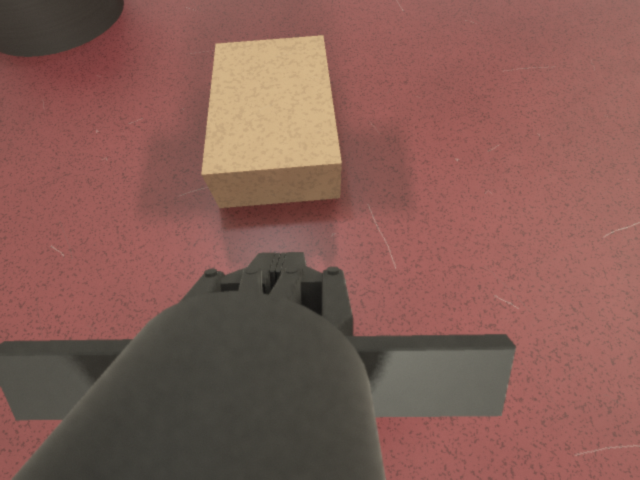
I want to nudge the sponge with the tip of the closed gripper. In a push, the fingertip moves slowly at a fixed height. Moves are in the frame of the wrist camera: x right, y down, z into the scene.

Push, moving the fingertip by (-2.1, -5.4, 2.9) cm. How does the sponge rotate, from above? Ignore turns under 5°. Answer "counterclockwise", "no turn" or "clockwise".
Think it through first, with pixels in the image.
The push goes from (282, 272) to (248, 166).
In the image, it goes mostly up.
The center of mass is at (274, 116).
The push's line passes left of the center of mass.
Pushing up, left of the center of mass, turns it clockwise.
Answer: clockwise

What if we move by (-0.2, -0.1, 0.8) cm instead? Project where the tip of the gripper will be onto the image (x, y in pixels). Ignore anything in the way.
(279, 269)

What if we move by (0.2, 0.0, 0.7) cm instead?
(287, 270)
